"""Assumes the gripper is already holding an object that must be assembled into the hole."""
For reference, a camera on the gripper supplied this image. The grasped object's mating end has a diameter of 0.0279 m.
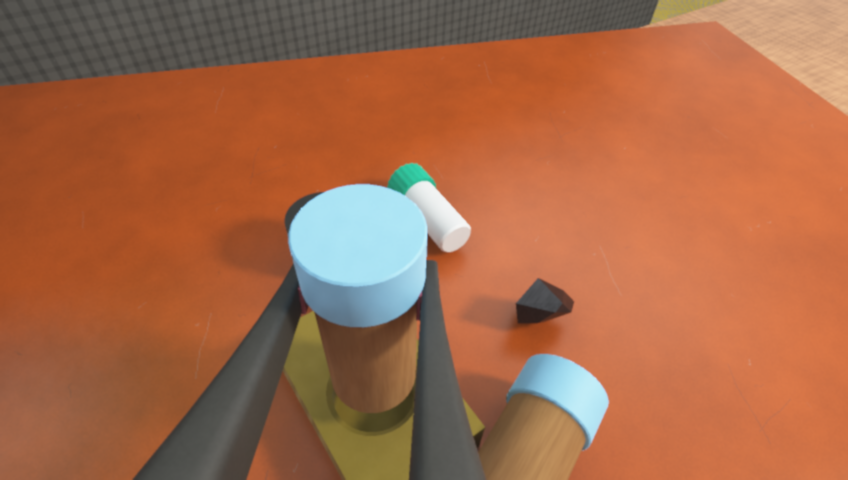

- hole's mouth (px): [373, 388]
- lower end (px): [373, 372]
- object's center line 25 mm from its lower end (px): [369, 332]
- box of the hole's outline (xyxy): [332, 351, 415, 429]
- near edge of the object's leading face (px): [378, 412]
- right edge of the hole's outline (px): [414, 382]
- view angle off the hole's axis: 25.2 degrees
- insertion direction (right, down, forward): [-0.03, 0.67, 0.75]
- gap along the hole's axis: 12 mm
